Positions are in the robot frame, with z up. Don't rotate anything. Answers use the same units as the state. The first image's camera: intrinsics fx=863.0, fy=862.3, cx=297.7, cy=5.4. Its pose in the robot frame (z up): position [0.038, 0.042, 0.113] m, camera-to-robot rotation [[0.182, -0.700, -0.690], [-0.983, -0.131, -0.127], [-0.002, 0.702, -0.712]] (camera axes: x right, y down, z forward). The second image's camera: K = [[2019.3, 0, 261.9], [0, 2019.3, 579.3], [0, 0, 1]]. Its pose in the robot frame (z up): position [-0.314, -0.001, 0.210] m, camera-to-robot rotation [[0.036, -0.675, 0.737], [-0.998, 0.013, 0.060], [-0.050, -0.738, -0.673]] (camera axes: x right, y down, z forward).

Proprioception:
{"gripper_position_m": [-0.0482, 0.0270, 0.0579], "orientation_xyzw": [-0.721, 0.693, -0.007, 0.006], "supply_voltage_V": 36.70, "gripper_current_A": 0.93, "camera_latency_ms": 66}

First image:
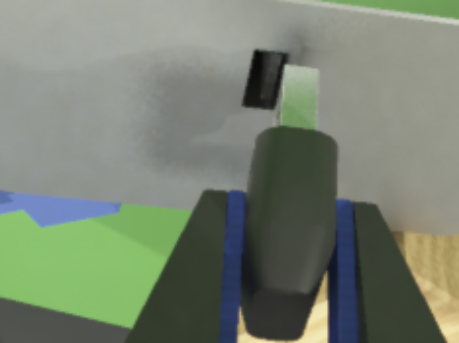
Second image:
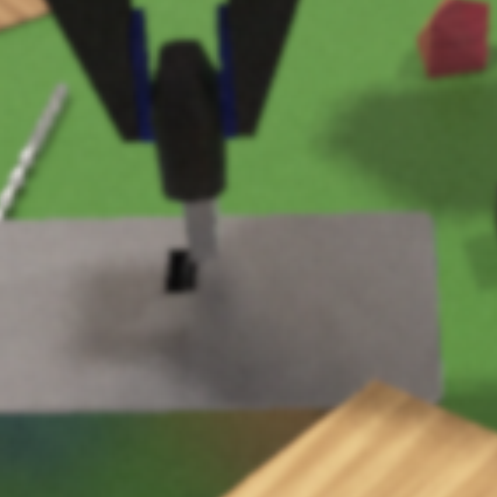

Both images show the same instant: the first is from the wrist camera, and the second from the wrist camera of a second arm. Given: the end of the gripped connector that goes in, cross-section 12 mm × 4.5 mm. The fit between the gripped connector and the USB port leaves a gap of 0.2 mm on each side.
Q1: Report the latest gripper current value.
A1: 0.93 A
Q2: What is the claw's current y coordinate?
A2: 0.0270 m
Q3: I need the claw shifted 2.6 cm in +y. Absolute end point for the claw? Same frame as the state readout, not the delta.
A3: [-0.0482, 0.0530, 0.0579]
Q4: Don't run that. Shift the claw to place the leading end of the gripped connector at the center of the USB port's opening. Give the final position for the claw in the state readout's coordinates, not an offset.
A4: [-0.0507, 0.0309, 0.0539]
